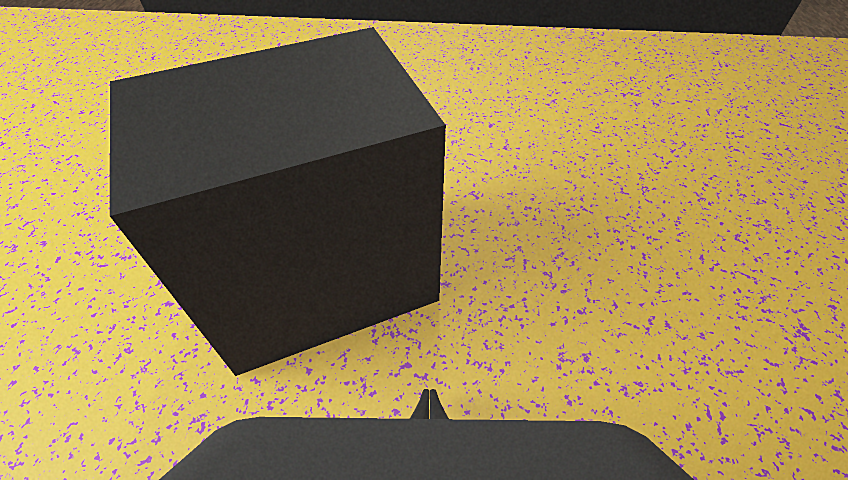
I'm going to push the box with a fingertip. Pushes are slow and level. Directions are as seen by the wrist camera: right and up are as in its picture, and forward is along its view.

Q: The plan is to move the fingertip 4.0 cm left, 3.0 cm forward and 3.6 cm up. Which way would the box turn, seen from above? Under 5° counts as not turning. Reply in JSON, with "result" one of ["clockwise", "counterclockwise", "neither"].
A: {"result": "neither"}
